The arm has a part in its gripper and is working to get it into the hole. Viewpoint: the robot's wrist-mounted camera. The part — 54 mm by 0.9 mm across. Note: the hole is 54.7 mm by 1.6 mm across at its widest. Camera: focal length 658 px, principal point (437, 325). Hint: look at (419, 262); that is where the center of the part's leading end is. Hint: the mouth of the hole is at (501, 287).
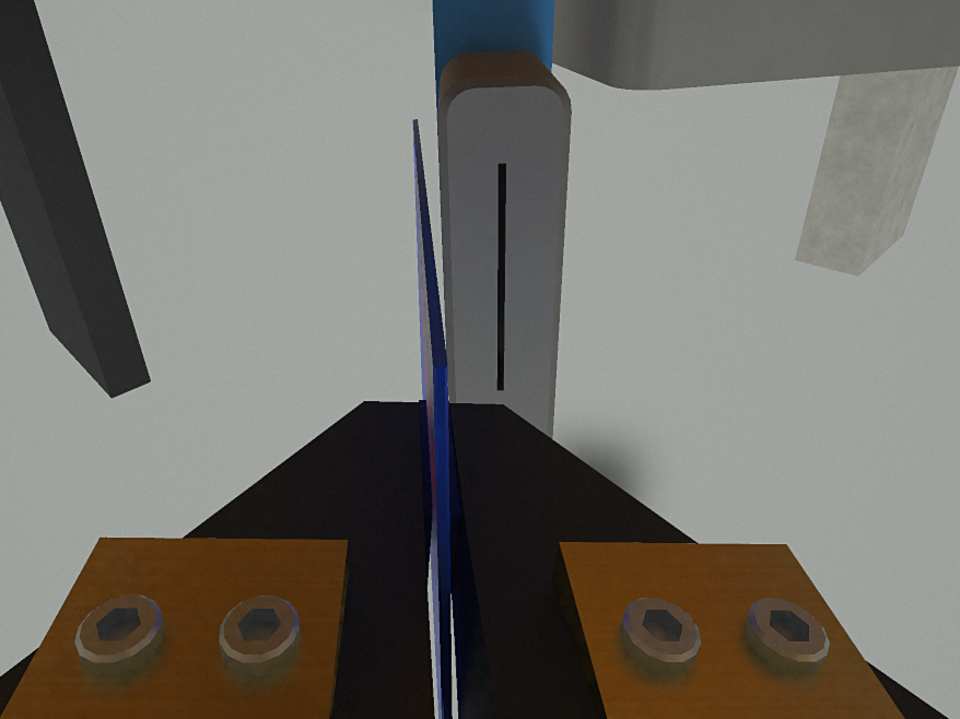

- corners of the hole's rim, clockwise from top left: (498, 167), (506, 166), (503, 387), (497, 388)
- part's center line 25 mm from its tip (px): (423, 319)
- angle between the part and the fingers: 1°
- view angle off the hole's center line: 27°
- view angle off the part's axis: 21°
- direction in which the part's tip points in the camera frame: [-0.05, -0.45, 0.89]
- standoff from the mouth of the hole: 12 mm
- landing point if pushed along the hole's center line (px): (421, 239)
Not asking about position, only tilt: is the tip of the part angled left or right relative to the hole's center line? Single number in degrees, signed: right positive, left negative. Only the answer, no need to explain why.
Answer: -4
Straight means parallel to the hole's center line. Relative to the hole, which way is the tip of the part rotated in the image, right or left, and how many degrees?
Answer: Left, 4 degrees
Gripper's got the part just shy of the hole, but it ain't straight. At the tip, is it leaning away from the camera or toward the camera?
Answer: Away
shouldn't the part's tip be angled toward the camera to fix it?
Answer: yes
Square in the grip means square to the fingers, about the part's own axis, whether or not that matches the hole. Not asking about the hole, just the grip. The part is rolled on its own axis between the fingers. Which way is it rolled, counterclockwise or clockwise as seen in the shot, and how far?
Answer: Counterclockwise, 4°
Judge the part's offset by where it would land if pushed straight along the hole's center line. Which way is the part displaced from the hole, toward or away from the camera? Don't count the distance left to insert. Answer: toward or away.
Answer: toward
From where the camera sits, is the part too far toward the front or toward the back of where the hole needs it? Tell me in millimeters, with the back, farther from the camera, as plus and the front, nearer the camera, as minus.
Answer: -12 mm
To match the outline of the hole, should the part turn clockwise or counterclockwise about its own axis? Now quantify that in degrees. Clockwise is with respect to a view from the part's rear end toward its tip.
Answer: 1° counterclockwise
